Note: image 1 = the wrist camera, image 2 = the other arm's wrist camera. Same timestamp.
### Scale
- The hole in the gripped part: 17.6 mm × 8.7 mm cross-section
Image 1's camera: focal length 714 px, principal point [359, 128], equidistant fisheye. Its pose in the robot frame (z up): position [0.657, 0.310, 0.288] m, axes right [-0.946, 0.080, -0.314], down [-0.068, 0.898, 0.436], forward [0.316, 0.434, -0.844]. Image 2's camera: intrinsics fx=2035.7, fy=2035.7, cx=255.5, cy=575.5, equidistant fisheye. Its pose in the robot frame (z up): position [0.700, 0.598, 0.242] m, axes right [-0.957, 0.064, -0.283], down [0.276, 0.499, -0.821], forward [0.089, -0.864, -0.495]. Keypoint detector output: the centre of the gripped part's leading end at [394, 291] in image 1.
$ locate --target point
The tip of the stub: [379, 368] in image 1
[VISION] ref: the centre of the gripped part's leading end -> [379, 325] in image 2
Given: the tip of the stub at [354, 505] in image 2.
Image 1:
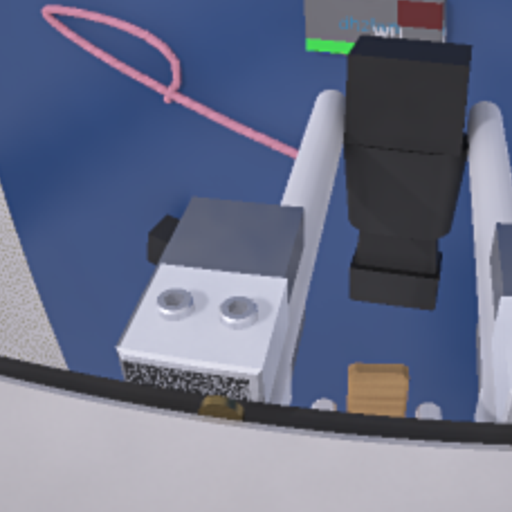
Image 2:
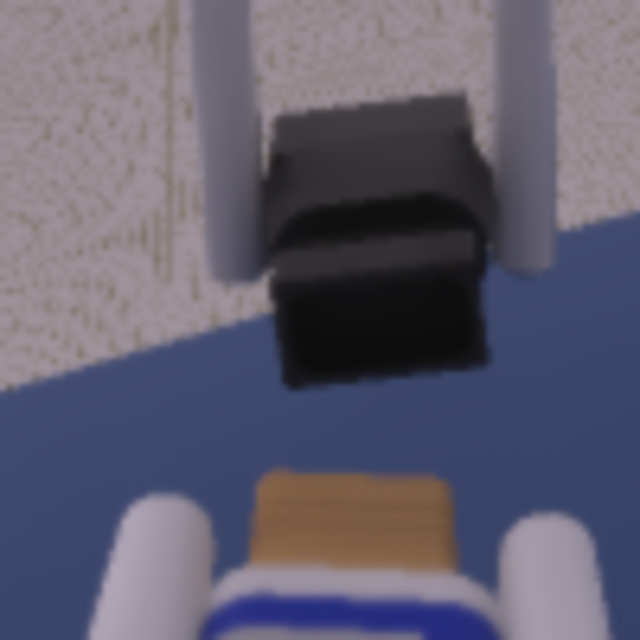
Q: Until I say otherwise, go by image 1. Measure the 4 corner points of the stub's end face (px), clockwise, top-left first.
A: [355, 362], [402, 364], [403, 373], [355, 372]
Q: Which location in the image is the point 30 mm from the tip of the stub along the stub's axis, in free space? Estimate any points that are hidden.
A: [385, 277]
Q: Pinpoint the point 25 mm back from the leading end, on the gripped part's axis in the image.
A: [401, 200]
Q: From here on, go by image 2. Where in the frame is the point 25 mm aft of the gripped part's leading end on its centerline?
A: [379, 245]
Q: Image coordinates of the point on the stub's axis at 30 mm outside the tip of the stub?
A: [356, 375]
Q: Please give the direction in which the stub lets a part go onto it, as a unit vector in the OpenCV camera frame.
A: [-0.05, 0.45, -0.89]
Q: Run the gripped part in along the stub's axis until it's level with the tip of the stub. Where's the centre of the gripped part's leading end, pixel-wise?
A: [381, 447]
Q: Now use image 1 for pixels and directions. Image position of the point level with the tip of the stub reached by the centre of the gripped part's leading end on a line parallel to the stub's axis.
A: [387, 382]
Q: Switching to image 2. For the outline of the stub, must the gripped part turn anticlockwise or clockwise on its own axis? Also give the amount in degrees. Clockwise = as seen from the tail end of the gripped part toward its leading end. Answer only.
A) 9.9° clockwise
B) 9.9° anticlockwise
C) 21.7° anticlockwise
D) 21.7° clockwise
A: B
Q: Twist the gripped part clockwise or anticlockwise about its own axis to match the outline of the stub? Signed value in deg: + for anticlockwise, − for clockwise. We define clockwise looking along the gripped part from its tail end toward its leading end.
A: 9.9
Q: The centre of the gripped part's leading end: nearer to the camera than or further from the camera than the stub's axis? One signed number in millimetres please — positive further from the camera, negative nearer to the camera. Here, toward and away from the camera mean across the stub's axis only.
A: -5.3
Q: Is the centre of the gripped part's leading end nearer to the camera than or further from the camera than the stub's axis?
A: nearer
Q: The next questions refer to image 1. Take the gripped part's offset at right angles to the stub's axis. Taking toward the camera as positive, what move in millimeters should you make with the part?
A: -5.3 mm
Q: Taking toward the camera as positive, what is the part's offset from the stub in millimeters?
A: 5.3 mm
